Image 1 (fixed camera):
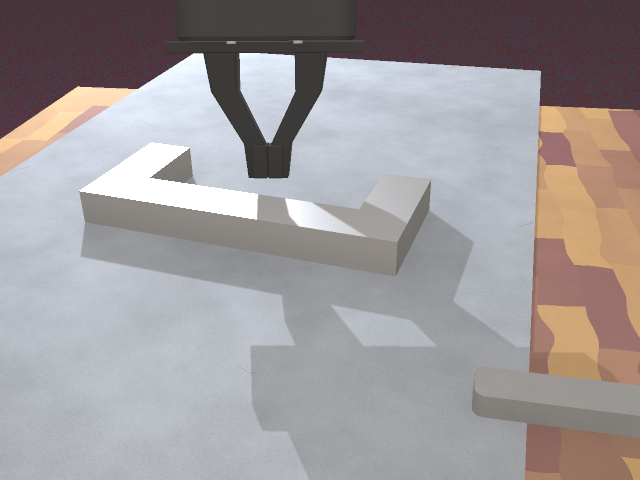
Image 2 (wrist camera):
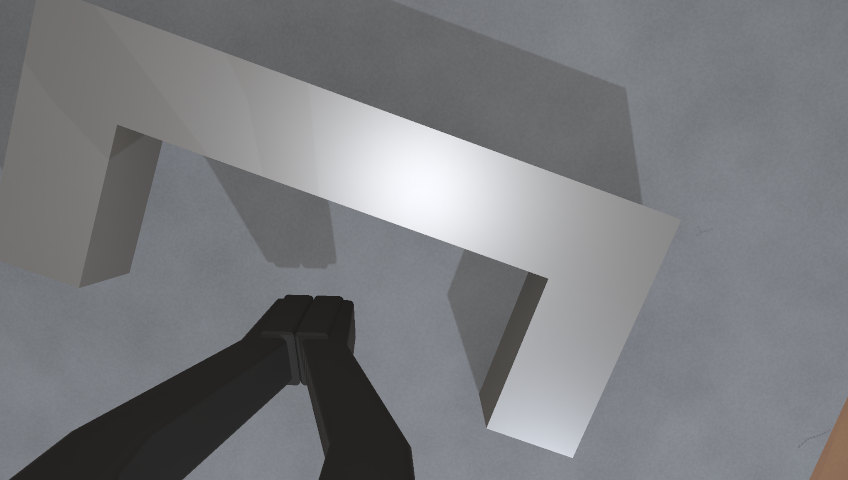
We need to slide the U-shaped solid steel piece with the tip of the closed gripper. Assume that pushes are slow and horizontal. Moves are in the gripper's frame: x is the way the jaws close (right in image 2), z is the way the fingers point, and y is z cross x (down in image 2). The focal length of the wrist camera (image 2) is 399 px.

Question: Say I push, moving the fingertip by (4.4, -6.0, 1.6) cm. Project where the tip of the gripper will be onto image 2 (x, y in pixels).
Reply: (485, 91)

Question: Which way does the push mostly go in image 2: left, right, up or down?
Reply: up

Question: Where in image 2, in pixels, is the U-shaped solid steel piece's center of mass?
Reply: (344, 199)

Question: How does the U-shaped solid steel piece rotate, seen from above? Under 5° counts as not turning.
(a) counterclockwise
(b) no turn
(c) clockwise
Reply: a
